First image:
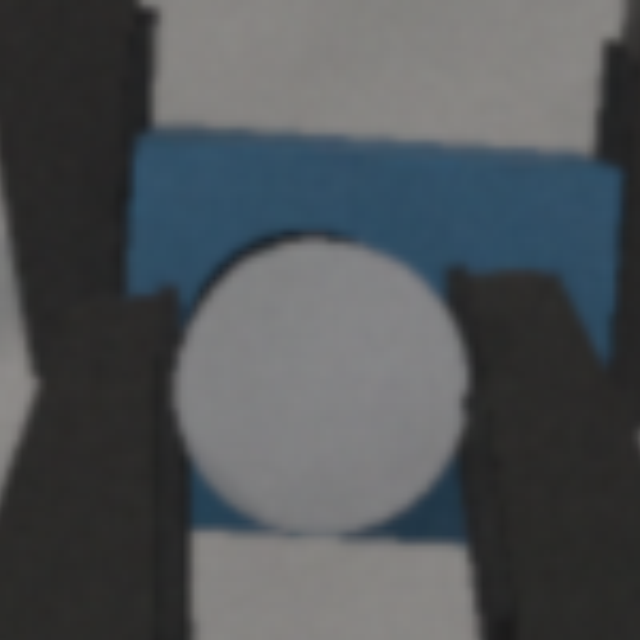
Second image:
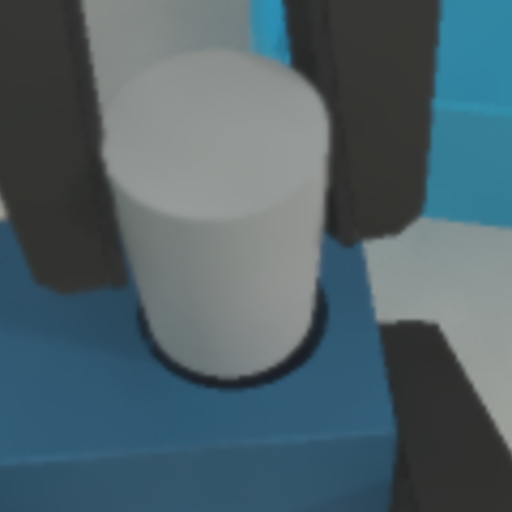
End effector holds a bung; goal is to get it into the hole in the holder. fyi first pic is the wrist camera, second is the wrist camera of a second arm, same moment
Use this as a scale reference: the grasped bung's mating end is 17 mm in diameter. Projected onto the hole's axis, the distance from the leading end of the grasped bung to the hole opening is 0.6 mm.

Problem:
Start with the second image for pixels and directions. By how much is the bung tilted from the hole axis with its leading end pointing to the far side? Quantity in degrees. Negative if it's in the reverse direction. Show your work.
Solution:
If it were straight, the bung would be seen about 38° from end-on
It's seen about 35° from end-on
Its rear end leans 38 - 35 = 3° to the near side, so its leading end points to the far side
=> 3
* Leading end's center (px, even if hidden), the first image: (306, 350)
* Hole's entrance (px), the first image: (303, 349)
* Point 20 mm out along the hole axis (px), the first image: (304, 393)
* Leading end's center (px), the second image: (230, 307)
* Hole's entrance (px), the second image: (232, 311)
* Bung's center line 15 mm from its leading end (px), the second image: (221, 204)
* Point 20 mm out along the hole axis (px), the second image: (227, 161)
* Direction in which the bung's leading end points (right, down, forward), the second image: [0.04, 0.62, 0.78]
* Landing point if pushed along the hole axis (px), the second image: (230, 311)
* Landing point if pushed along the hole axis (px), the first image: (306, 349)
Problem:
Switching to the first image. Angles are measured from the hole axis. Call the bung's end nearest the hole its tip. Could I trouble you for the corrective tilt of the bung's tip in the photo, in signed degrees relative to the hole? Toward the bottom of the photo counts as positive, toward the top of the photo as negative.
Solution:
-3°
